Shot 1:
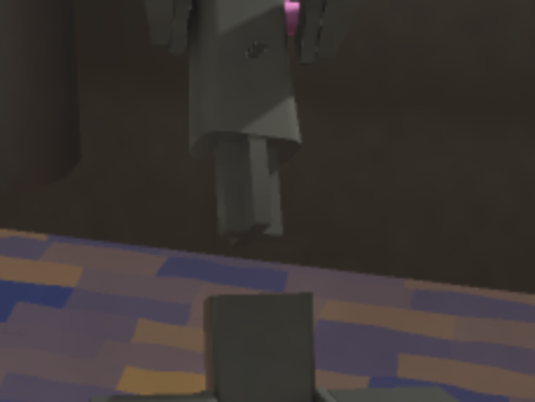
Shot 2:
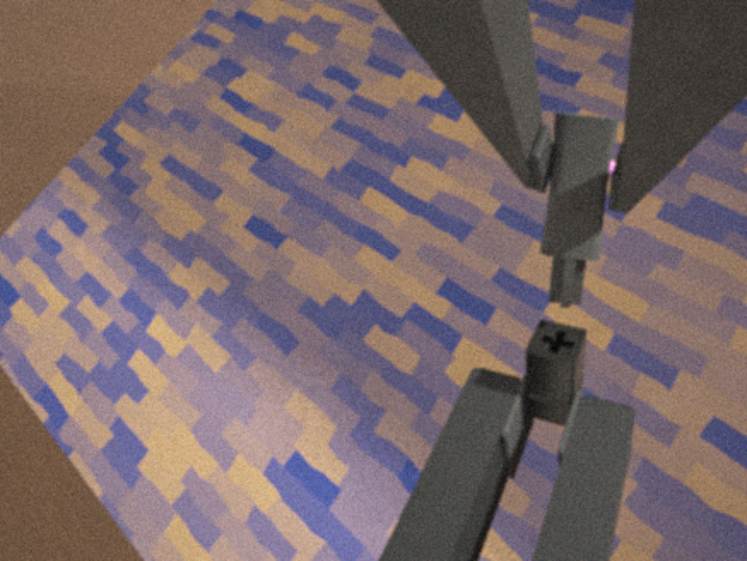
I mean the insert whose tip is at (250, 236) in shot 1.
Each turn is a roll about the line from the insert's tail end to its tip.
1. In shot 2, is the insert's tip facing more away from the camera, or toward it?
Away
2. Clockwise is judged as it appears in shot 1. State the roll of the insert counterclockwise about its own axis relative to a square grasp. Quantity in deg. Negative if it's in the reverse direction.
-16
